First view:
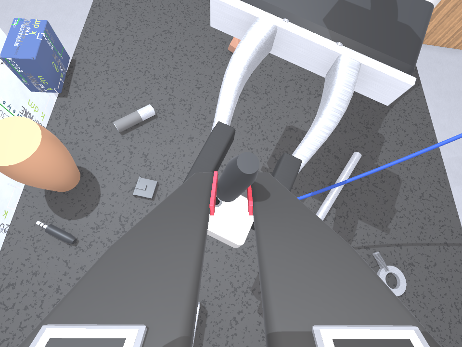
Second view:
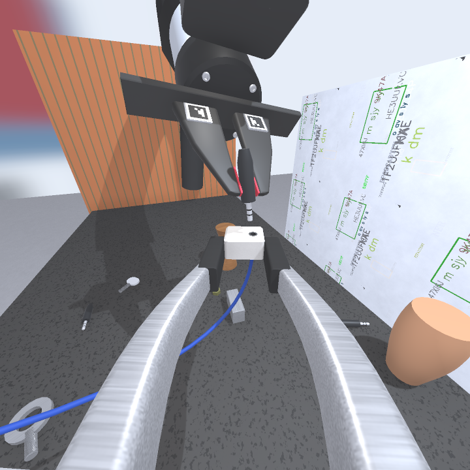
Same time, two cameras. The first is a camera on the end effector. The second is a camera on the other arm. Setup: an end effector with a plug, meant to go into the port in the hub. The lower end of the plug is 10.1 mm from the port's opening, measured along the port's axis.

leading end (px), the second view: (250, 220)
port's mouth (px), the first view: (215, 200)
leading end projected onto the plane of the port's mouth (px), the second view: (249, 233)
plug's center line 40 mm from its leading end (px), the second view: (244, 157)
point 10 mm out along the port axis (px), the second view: (253, 221)
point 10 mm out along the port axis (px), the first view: (217, 194)
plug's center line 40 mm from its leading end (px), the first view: (243, 168)

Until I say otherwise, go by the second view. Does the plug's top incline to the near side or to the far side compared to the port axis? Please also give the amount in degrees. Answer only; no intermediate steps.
far side, 1 deg

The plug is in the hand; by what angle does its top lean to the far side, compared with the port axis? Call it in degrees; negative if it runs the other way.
1
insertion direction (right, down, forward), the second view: [0.01, 0.88, 0.47]

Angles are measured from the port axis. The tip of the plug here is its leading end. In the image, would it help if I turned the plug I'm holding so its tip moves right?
No

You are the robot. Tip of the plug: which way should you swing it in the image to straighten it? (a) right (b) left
b
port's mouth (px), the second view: (253, 234)

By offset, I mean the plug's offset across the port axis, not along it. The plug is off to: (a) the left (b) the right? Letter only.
a

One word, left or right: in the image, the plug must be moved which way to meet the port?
right
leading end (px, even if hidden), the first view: (221, 197)
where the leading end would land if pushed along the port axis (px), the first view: (219, 203)

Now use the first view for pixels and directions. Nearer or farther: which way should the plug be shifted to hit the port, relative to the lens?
Farther

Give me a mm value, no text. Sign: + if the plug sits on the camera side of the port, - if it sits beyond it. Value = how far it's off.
1
